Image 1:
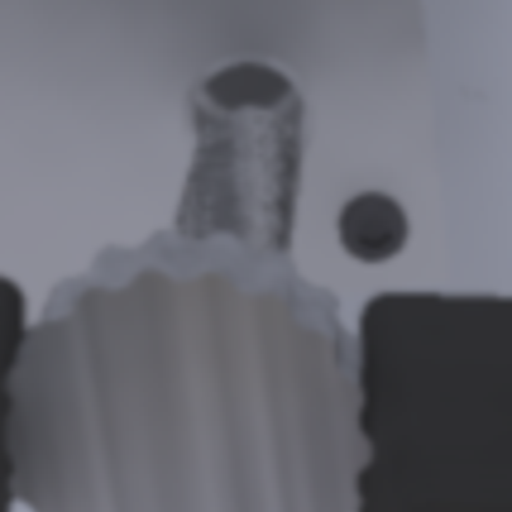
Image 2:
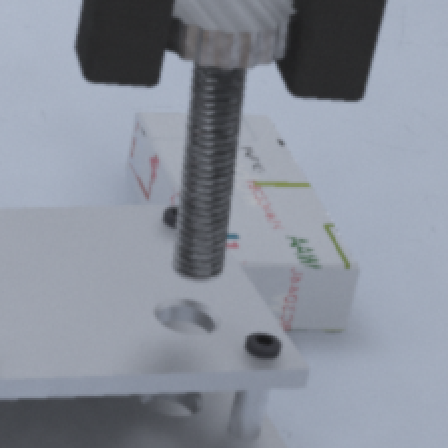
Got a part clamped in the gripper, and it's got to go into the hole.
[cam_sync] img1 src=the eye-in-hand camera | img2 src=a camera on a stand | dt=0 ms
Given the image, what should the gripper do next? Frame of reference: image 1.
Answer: Swing the part's rear end 5° right, pivoting on its tip. Then push it straight in.
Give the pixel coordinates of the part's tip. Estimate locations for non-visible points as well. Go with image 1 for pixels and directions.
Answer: (249, 157)
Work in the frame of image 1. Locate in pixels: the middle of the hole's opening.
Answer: (248, 120)
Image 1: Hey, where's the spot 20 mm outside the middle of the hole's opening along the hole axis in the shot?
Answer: (251, 206)
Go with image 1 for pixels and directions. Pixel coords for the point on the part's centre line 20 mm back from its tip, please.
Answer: (226, 258)
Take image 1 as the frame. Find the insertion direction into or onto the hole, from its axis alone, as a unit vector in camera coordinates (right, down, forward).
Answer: [0.02, -0.33, 0.94]
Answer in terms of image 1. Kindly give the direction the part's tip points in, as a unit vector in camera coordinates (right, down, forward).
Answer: [0.11, -0.34, 0.93]
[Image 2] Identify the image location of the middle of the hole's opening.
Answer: (187, 316)
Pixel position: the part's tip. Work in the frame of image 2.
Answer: (197, 268)
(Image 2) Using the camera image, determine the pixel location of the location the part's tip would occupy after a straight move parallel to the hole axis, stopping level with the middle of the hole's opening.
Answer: (187, 316)
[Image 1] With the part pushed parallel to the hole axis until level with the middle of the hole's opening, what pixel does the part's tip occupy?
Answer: (248, 121)
